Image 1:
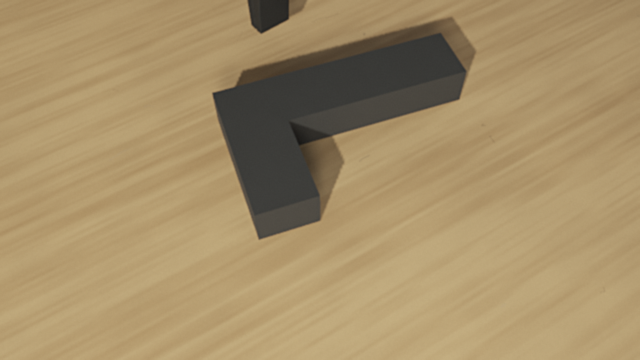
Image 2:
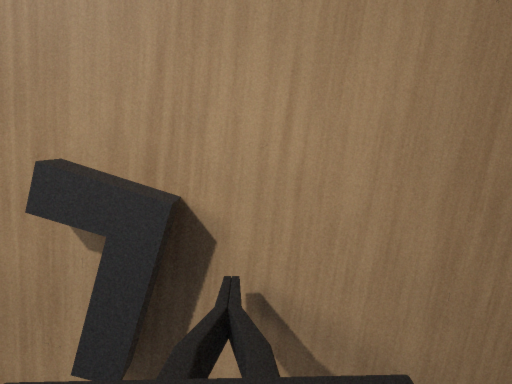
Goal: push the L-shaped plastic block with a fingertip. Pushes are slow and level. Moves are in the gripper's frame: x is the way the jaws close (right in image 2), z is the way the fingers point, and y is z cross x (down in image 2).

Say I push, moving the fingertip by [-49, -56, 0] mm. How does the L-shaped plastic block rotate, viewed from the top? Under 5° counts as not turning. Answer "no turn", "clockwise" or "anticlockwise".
anticlockwise

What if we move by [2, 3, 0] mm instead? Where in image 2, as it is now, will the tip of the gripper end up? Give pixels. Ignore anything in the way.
[235, 294]

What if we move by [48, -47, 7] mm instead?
[315, 207]
